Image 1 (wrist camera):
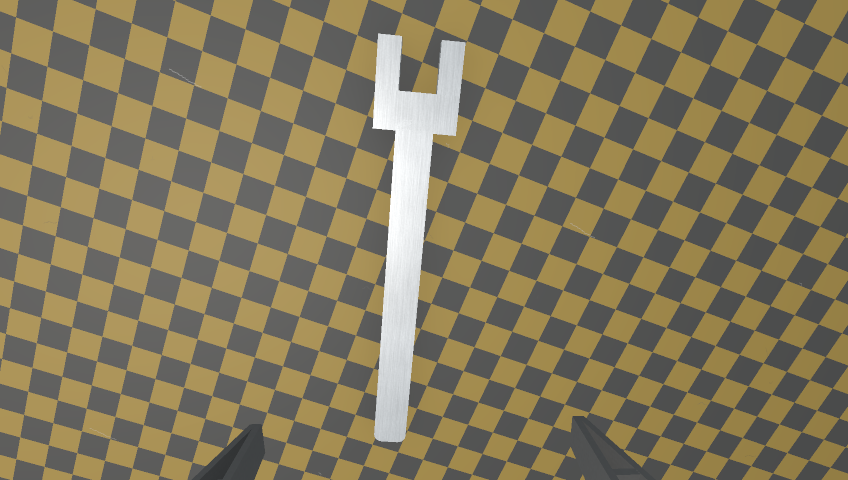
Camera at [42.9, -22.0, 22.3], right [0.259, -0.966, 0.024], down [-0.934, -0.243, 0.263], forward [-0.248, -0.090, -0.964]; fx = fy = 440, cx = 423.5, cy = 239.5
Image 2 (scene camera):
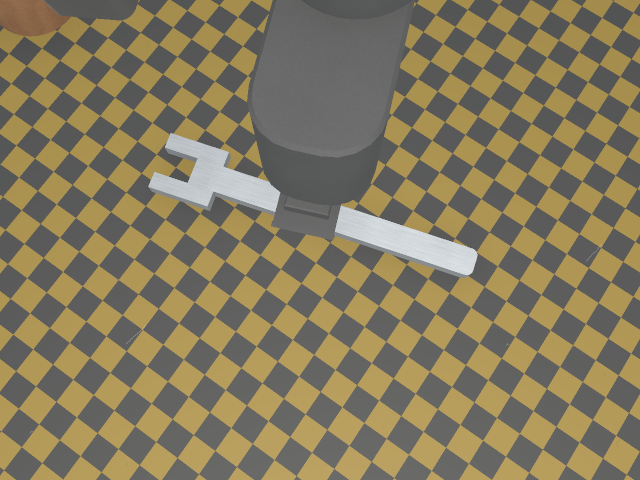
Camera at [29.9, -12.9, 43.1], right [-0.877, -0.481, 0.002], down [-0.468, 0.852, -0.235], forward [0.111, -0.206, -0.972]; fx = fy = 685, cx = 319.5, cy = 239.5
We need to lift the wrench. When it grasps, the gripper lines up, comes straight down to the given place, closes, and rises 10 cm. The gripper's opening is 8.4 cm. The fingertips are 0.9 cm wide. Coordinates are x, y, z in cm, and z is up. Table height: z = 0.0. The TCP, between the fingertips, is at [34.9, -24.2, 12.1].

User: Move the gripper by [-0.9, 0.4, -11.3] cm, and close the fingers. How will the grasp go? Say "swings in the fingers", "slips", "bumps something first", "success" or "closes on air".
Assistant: success
